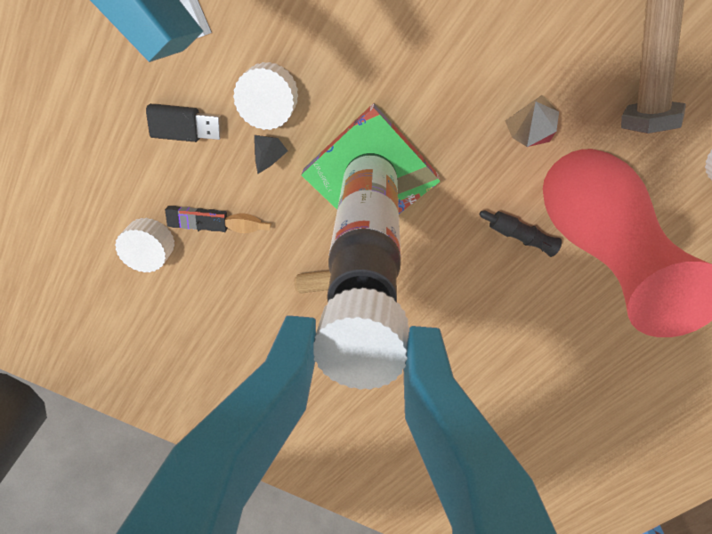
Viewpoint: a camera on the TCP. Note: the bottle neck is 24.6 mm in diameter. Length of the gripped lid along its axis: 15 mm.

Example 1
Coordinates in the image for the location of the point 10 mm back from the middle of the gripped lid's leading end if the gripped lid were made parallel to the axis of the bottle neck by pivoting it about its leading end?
(363, 344)

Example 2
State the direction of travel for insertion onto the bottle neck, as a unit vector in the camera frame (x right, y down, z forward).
[0.05, -0.53, 0.84]

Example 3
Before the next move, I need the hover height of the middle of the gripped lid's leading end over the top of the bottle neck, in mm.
10.7

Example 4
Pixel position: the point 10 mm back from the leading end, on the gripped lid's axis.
(361, 344)

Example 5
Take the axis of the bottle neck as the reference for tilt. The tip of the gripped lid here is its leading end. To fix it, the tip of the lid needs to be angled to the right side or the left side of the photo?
It needs to be angled to the left side.

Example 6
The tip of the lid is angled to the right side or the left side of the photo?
It is angled to the right side.

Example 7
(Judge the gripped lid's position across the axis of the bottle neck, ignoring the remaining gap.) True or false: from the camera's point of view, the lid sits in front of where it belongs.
False

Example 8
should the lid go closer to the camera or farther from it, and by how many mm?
closer to the camera, 2.2 mm

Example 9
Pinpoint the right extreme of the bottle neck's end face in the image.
(395, 301)

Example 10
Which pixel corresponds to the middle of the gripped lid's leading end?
(364, 324)

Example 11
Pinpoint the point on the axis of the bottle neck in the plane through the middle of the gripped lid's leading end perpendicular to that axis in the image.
(360, 319)

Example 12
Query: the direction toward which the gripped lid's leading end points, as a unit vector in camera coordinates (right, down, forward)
[0.13, -0.52, 0.85]

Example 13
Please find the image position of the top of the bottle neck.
(361, 299)
